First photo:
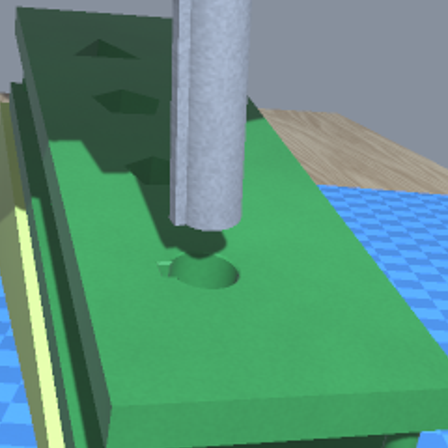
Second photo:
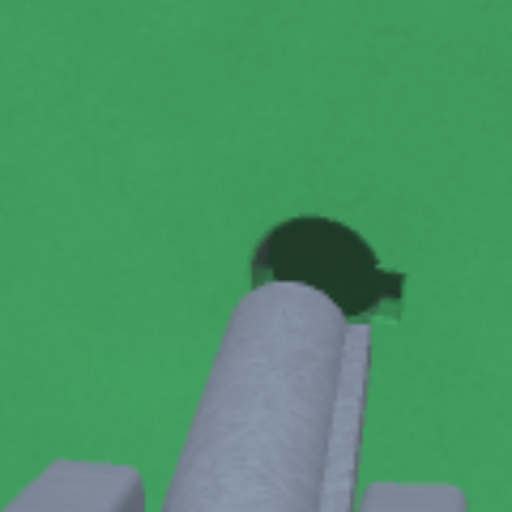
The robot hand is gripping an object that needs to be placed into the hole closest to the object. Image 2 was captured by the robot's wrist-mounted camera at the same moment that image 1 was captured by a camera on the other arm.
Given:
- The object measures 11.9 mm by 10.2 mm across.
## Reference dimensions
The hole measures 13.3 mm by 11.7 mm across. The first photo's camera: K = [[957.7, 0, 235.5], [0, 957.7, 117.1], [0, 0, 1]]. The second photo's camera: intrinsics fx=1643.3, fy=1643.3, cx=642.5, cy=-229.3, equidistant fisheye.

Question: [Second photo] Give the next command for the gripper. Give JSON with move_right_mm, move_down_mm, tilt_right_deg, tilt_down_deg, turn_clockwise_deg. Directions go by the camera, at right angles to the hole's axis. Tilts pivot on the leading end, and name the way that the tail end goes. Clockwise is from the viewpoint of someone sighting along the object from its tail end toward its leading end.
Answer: {"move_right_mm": 0.5, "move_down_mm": -2.1, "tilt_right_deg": -7, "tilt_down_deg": -1, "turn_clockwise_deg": 9}
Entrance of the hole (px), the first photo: (204, 269)
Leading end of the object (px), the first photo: (210, 215)
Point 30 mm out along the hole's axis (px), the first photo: (232, 102)
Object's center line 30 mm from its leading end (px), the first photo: (216, 43)
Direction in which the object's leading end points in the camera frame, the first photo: [-0.04, 0.92, 0.39]
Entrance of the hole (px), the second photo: (315, 283)
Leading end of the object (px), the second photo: (288, 339)
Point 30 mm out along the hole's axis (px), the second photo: (233, 411)
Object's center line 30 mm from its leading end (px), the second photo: (248, 499)
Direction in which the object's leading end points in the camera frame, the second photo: [-0.12, -0.02, 0.99]
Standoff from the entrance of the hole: 9 mm
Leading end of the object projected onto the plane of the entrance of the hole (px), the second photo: (309, 305)
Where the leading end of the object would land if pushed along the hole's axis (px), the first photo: (202, 262)
